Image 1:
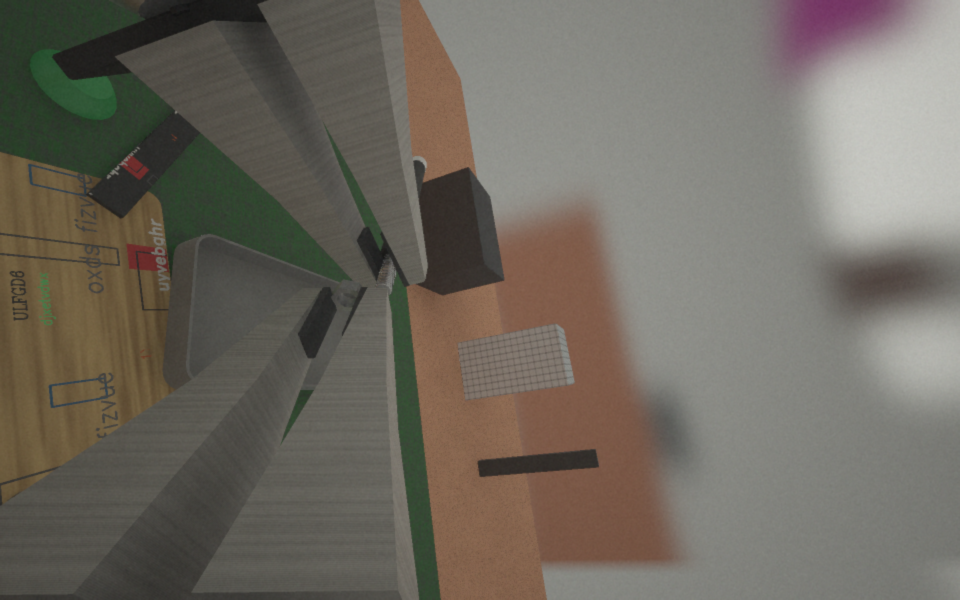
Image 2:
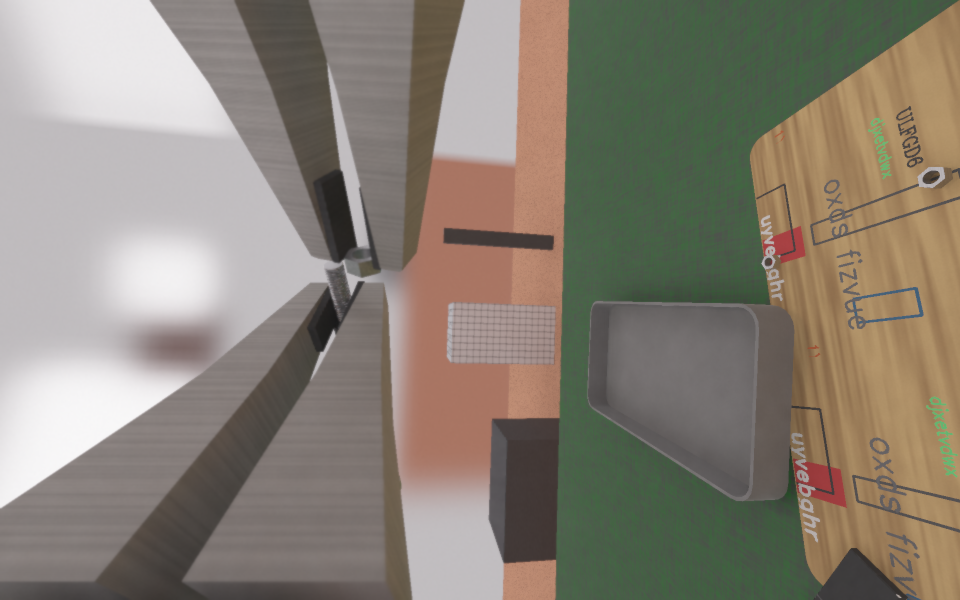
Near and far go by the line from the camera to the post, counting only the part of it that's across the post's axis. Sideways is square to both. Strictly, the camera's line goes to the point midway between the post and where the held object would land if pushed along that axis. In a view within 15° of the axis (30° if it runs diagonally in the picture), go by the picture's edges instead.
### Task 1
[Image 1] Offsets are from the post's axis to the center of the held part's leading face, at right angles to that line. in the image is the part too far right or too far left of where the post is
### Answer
too far left
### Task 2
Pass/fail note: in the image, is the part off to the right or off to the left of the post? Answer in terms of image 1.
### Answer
Off to the left
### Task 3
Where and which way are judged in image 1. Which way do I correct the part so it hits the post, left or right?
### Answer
right
